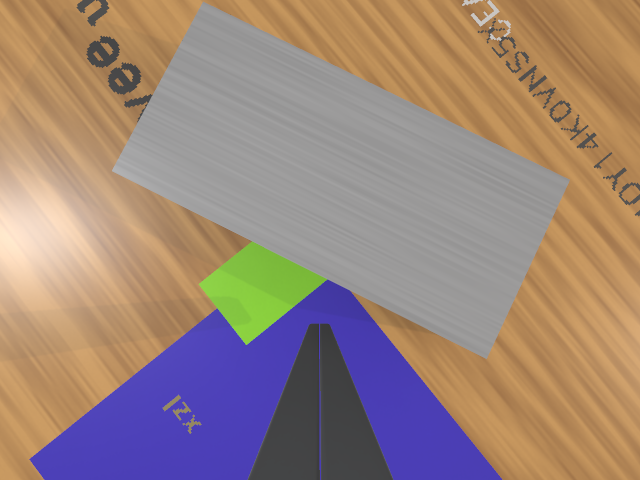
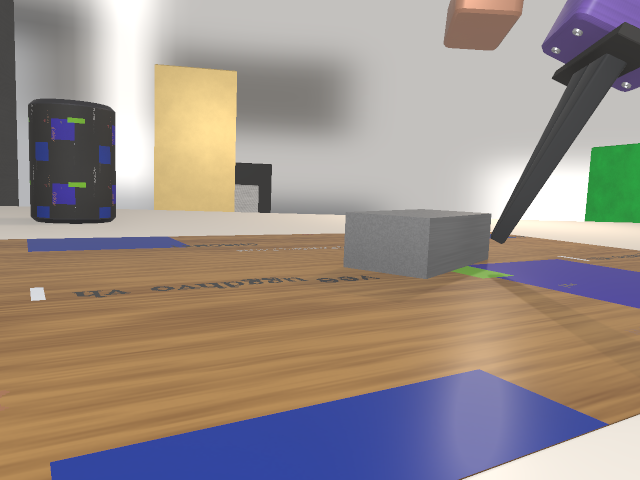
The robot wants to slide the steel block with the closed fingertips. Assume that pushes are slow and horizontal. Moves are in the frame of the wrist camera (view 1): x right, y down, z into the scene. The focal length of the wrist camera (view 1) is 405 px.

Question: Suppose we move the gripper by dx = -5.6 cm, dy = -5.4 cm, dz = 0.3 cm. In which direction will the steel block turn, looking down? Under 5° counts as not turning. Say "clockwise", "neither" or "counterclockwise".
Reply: clockwise

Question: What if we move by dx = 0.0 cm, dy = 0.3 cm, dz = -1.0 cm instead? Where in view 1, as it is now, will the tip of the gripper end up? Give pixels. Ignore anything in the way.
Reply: (319, 356)
